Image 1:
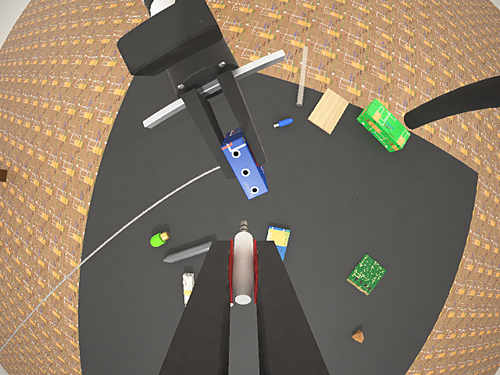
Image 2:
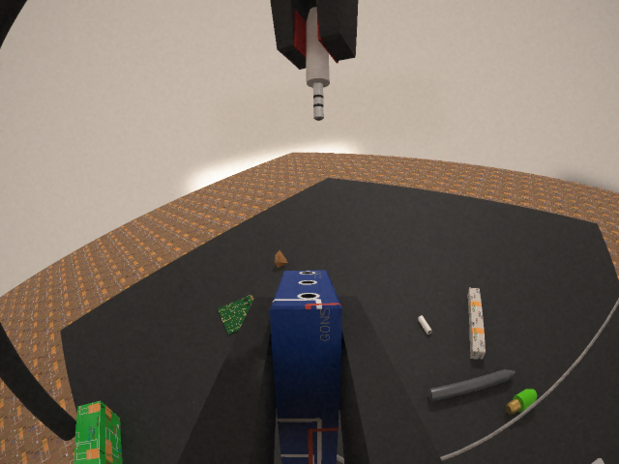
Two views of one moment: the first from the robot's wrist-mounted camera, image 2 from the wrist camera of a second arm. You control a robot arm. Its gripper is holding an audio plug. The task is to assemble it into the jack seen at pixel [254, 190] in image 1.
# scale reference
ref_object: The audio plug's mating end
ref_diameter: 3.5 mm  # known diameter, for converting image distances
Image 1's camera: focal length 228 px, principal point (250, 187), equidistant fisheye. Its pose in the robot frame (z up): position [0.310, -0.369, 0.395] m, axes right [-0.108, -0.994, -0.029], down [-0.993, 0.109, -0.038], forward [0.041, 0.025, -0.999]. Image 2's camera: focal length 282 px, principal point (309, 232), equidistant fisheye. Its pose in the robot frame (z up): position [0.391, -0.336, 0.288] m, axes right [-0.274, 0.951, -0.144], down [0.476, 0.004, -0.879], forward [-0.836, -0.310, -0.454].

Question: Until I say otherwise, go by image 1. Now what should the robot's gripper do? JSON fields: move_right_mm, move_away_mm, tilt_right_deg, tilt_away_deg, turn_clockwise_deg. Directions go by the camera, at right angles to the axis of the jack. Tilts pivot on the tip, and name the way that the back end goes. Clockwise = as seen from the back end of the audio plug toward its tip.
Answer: {"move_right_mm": 7.2, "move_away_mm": 5.5, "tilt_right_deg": 0, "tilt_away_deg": 0, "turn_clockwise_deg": 0}
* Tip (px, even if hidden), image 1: (244, 222)
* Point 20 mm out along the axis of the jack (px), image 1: (255, 202)
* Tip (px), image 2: (318, 119)
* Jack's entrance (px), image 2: (307, 273)
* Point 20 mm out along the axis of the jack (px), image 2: (306, 217)
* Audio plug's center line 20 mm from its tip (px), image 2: (317, 69)
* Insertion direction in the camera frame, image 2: [0.01, 1.00, 0.05]
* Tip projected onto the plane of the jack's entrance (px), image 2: (320, 277)
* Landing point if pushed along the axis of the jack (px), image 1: (244, 183)
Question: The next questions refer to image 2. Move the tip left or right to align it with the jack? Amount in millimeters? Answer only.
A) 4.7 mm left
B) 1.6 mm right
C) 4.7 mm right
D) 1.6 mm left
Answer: A
